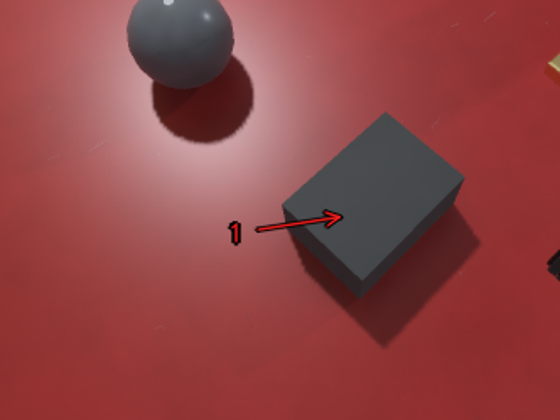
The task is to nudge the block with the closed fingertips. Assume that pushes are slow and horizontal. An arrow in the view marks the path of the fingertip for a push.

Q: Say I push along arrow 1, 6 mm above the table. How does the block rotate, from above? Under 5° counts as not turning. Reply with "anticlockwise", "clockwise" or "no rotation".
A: no rotation
